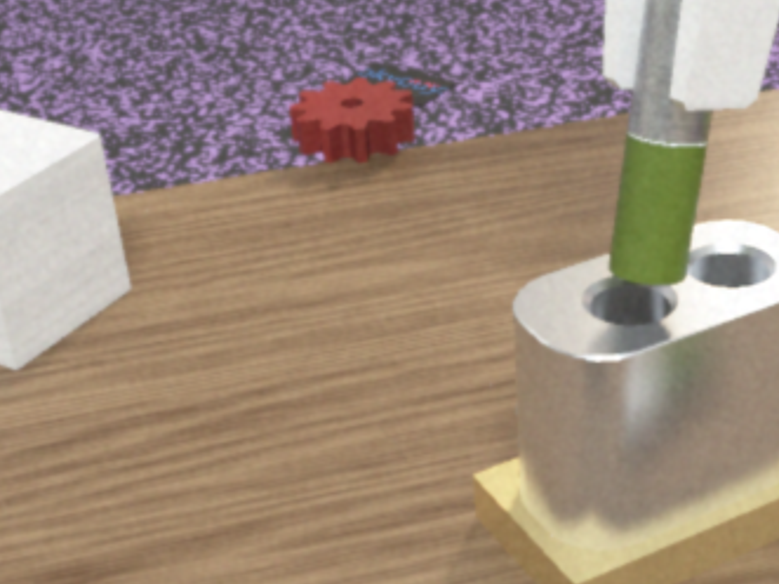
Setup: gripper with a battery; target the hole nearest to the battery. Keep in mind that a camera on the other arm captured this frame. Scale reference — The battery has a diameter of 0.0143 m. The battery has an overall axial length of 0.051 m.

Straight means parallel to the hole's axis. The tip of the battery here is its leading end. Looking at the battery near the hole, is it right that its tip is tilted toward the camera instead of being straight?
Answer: Yes
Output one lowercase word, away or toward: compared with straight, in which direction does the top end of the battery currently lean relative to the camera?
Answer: away
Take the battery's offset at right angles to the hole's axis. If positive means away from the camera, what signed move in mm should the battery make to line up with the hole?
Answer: +2.1 mm
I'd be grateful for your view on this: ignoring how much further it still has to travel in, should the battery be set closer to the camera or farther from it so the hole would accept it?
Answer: farther
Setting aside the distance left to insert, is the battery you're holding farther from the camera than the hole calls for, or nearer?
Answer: Nearer
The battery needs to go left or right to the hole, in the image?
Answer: Left
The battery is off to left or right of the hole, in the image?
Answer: Right
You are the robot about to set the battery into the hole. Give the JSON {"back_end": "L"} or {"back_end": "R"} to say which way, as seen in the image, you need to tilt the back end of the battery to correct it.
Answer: {"back_end": "L"}
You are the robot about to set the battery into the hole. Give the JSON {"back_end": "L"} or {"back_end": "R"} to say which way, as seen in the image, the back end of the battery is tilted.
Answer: {"back_end": "R"}
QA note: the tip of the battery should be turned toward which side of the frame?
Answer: Right
